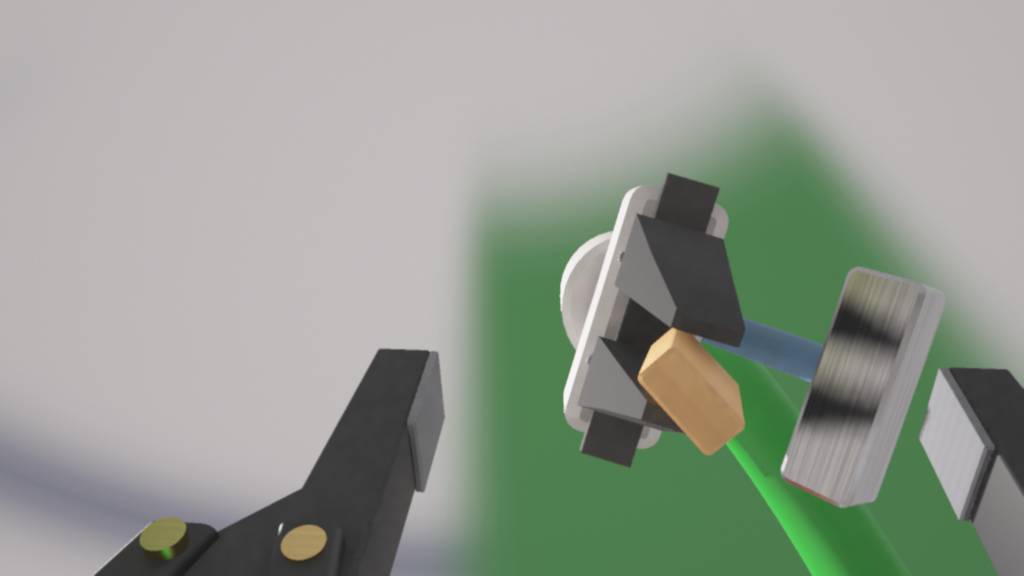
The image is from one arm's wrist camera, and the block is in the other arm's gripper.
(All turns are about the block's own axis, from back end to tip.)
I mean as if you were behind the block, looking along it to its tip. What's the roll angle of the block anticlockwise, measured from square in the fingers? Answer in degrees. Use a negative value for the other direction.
31

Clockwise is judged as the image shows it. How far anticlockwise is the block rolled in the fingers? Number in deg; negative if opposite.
-31

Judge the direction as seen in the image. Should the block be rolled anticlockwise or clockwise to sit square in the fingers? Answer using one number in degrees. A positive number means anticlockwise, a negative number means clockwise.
31

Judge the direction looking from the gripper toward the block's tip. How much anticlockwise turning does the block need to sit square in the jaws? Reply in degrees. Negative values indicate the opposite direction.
-31
